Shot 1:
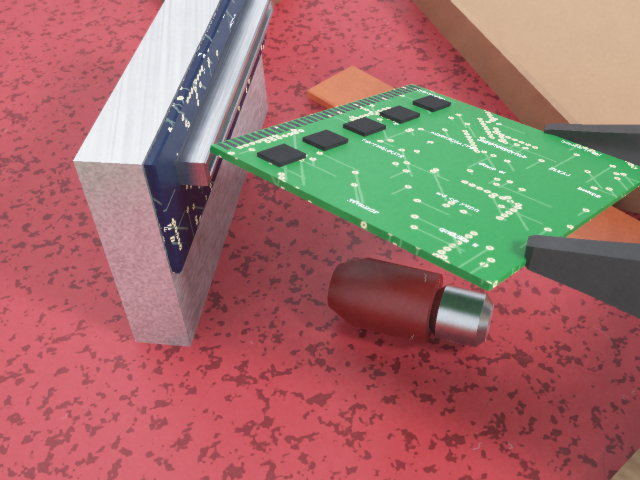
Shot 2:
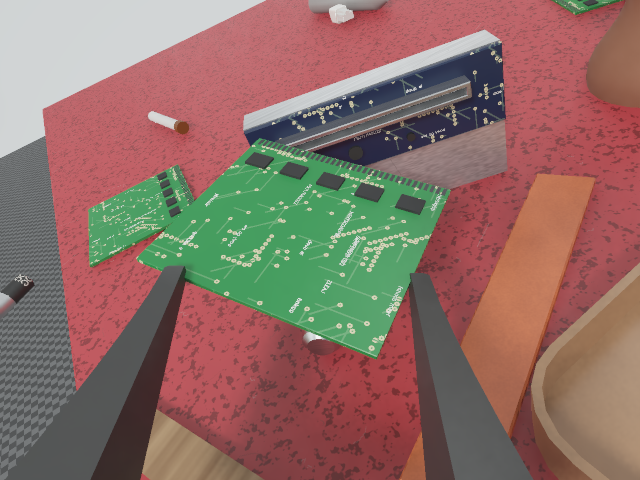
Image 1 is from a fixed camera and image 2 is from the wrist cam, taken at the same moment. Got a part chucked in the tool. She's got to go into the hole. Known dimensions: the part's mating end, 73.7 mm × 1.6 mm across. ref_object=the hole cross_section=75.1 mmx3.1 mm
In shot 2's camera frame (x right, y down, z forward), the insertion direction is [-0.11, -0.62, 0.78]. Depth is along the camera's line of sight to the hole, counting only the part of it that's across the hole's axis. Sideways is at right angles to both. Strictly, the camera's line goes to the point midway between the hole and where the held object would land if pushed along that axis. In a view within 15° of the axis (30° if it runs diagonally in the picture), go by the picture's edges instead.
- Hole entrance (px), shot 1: (244, 76)
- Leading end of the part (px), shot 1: (323, 113)
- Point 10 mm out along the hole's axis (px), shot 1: (282, 77)
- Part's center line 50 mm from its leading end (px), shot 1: (503, 188)
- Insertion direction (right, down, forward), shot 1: [-0.99, -0.06, 0.14]
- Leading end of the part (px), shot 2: (348, 163)
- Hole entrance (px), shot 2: (372, 123)
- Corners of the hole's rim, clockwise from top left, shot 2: (281, 151), (466, 87), (466, 95), (284, 157)
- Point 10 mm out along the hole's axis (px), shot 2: (378, 134)
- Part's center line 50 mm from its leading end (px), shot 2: (279, 257)
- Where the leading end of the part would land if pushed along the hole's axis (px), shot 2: (339, 136)
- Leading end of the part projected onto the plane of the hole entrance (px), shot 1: (233, 109)
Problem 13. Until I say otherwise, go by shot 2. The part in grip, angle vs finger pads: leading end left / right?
Right
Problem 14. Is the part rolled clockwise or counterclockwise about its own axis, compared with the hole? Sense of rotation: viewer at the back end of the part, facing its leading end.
Clockwise
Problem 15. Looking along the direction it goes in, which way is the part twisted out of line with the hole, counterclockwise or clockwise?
It's twisted 18° clockwise out of line.
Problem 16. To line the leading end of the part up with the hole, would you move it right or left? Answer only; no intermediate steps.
Right
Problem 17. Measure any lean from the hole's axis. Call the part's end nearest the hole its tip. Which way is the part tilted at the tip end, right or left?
Right
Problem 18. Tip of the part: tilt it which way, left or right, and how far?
32° to the left
